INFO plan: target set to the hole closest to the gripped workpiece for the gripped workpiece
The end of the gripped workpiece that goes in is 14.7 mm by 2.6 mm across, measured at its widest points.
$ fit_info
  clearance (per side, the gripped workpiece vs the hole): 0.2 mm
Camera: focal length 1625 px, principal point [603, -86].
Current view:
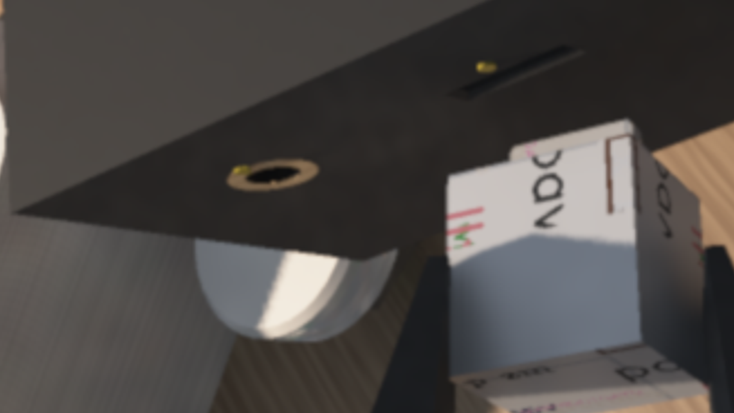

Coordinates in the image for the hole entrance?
[514, 73]
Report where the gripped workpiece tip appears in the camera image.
[575, 137]
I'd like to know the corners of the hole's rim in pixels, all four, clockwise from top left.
[453, 93], [561, 48], [576, 53], [469, 98]
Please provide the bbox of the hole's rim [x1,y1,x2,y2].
[453, 48, 576, 98]
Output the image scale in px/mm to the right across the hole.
9.0
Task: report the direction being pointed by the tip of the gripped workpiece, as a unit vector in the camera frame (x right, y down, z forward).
[-0.04, -0.83, 0.55]
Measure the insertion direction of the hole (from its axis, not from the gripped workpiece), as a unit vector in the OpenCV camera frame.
[-0.19, -0.89, 0.42]
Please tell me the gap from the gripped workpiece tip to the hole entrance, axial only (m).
0.008 m
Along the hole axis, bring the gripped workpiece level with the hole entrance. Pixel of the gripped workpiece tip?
[561, 68]
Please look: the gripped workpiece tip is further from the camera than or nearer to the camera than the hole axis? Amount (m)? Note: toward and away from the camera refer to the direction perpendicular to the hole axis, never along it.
Further, 0.001 m
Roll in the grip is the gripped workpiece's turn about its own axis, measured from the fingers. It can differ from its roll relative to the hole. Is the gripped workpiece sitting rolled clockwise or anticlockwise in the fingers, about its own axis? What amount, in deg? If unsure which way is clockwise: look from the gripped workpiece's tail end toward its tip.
Anticlockwise, 25.0 degrees
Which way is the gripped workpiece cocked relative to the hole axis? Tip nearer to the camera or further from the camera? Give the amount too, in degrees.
Further, 8.5 degrees
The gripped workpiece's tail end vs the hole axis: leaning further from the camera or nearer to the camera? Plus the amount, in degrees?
Nearer, 8.5 degrees
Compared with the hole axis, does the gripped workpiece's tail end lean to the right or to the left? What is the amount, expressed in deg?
Left, 8.1 degrees
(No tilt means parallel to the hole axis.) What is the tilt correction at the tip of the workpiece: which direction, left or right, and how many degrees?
Left, 8.1°
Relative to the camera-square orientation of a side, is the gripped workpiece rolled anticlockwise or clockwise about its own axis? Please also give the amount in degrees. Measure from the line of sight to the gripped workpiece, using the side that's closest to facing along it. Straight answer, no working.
Anticlockwise, 24.9 degrees
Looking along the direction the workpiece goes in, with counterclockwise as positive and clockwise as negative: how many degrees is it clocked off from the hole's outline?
-9.6°
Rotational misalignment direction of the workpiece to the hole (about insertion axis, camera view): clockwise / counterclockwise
clockwise
